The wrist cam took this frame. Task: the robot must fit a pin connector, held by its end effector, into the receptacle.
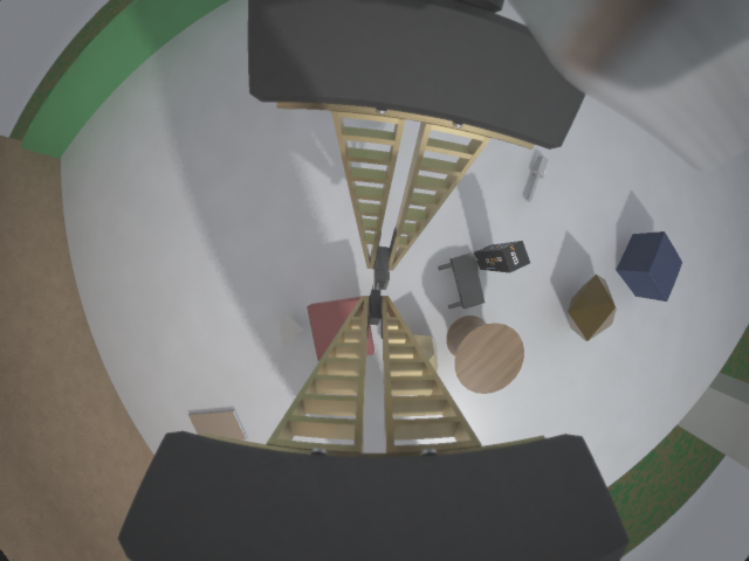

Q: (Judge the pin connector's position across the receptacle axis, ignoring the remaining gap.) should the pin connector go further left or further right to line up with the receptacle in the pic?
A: further right
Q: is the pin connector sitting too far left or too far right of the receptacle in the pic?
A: too far left
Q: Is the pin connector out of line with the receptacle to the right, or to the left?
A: left
